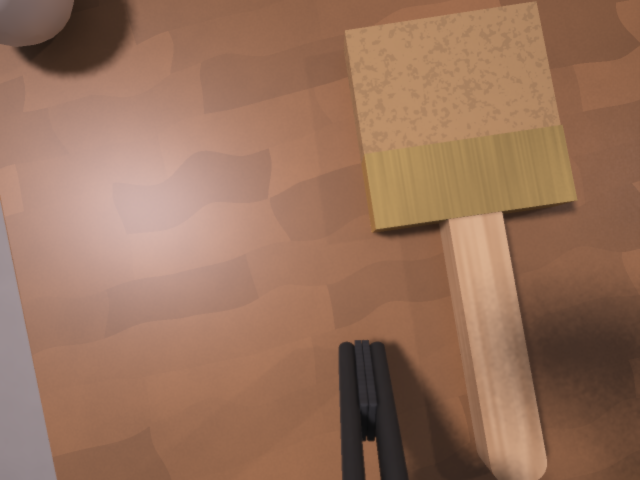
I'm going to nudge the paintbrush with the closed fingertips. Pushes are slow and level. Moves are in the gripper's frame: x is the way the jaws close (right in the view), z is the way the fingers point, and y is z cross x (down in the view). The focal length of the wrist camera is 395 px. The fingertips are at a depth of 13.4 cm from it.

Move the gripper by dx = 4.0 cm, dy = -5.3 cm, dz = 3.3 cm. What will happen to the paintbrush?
It slides along with almost no turn.

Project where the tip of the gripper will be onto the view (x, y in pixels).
(475, 174)

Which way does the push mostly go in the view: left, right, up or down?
up
